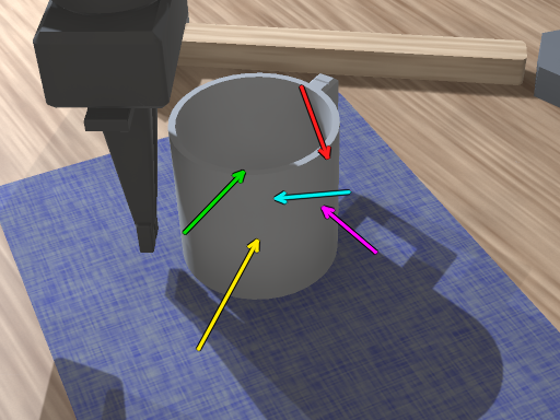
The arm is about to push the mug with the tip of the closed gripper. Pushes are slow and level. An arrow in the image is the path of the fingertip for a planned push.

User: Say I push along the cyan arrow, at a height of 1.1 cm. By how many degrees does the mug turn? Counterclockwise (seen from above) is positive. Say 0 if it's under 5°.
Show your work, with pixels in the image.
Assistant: The push goes from (348, 192) to (276, 198).
In the image, it goes mostly left.
The center of mass is at (264, 189). Projected to the push's height, it's at (265, 222).
The push's line passes above the center of mass.
Pushing left, above the center of mass, turns it counterclockwise.
Answer: 16
